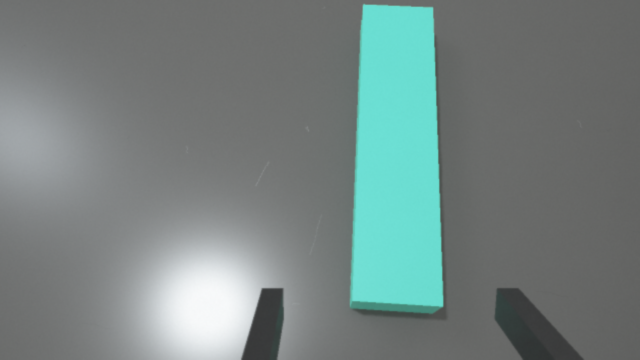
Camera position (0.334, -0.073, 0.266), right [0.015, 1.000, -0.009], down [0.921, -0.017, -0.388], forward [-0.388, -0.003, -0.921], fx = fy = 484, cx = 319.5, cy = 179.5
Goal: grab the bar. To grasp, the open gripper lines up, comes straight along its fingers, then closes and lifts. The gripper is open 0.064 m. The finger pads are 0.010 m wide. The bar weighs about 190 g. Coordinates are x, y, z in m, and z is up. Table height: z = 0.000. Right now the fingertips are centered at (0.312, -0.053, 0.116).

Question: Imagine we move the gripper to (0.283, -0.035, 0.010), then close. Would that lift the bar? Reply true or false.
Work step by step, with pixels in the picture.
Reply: Open fingertips: (333, 277) and (455, 277)
Their height above the table: 0.010 m
Way in: clear.
The fingers overlap it by 0.021 m from their tips.
Width at the pads: 0.044 m
Once gripped, the pads press on it head-on.
Weight: about 190 g
Center of mass: (394, 145)
The pads can hold that.
Answer: true
